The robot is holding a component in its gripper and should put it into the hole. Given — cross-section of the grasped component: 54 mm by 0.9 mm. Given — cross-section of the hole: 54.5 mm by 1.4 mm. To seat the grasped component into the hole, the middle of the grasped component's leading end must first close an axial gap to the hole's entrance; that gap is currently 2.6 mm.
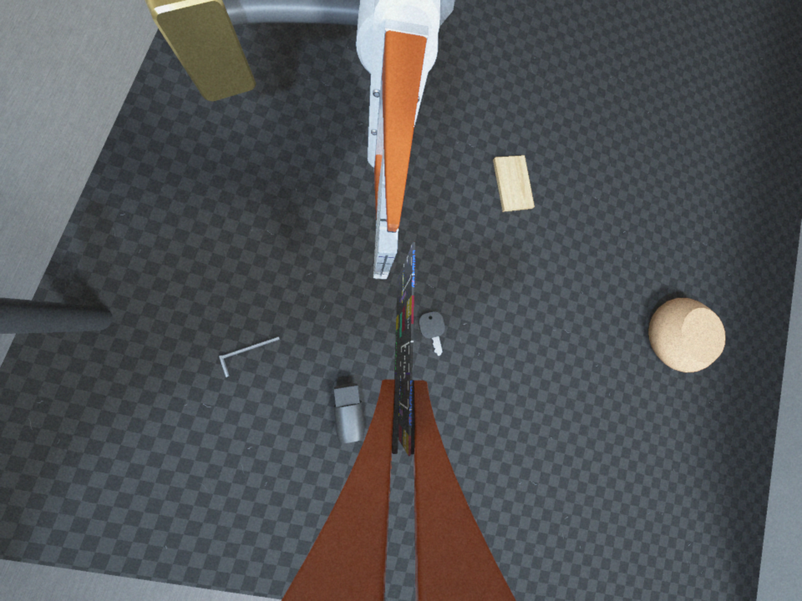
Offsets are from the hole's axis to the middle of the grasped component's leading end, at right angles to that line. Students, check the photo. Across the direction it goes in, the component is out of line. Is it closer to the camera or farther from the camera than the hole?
Closer
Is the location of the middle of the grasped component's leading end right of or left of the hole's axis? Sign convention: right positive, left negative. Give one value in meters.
0.0120
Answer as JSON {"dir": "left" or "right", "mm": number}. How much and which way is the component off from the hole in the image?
{"dir": "right", "mm": 12.0}
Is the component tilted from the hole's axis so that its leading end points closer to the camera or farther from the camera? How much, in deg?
farther, 5.3 deg
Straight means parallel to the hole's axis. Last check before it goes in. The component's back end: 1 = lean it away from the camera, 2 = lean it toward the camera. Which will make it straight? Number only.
1
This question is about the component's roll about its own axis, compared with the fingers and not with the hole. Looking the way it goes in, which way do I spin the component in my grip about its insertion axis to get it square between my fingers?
Counterclockwise
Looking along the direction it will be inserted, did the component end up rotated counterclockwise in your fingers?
No
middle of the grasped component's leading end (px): [404, 262]
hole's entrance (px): [383, 267]
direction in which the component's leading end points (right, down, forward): [0.03, -0.97, 0.23]
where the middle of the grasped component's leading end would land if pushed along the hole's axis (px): [405, 257]
